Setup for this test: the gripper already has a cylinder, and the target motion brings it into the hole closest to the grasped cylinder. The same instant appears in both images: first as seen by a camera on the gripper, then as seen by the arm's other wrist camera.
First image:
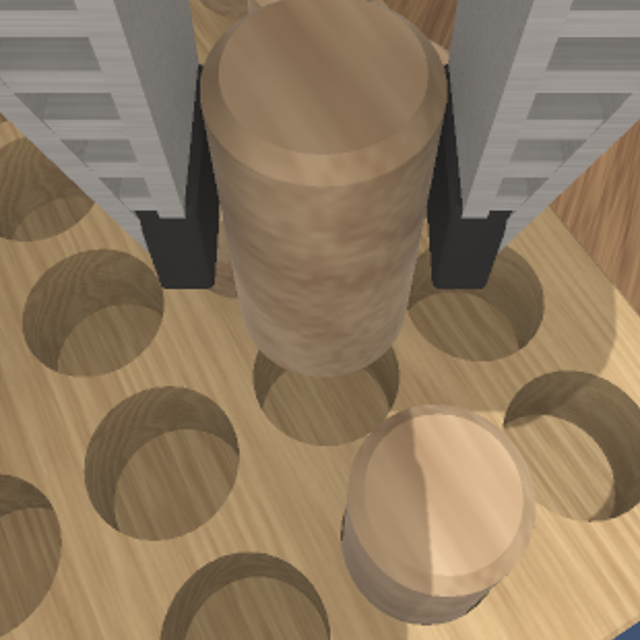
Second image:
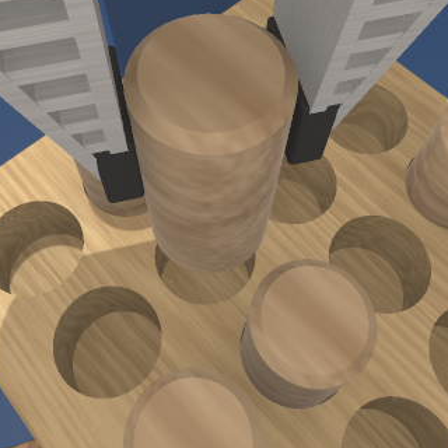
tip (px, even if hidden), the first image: [323, 304]
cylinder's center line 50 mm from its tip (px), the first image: [323, 72]
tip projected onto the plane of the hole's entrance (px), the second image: [208, 259]
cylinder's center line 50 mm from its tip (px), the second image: [210, 71]
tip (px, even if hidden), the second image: [208, 220]
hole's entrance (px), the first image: [326, 373]
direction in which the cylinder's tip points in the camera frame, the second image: [0.00, 0.52, 0.86]
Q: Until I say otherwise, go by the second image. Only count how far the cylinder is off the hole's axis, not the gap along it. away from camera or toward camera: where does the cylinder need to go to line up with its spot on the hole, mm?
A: away from camera, 1 mm
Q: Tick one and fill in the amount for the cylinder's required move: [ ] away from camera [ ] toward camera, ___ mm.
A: Away from camera, 1 mm
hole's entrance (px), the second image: [205, 254]
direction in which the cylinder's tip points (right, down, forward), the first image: [0.00, 0.52, 0.86]
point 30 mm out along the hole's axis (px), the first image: [326, 293]
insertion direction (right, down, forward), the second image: [0.00, 0.52, 0.86]
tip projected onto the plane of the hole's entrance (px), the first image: [323, 366]
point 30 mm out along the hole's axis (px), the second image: [205, 202]
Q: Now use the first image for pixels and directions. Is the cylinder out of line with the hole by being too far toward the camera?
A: No
